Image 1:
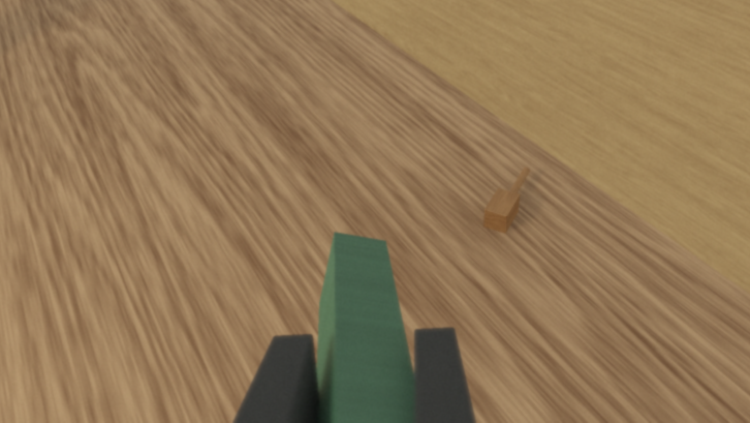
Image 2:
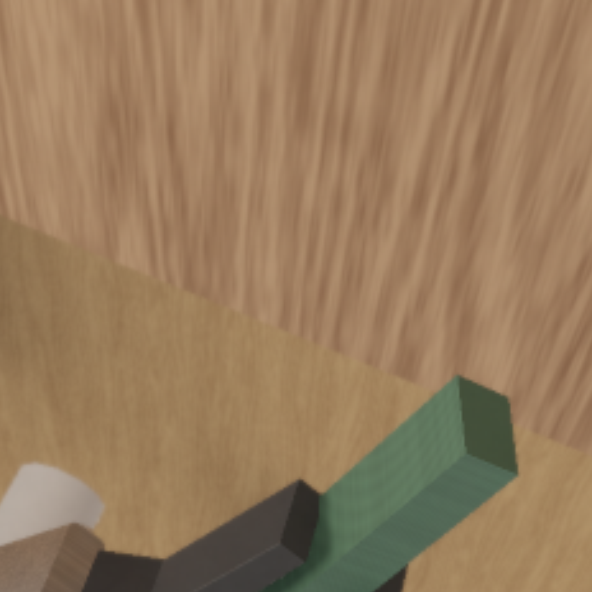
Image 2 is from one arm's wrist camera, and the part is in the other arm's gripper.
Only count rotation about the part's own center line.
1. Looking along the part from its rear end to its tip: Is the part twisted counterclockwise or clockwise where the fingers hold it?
Clockwise
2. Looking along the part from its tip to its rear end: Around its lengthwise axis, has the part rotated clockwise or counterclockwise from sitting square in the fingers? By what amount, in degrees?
Counterclockwise, 16°
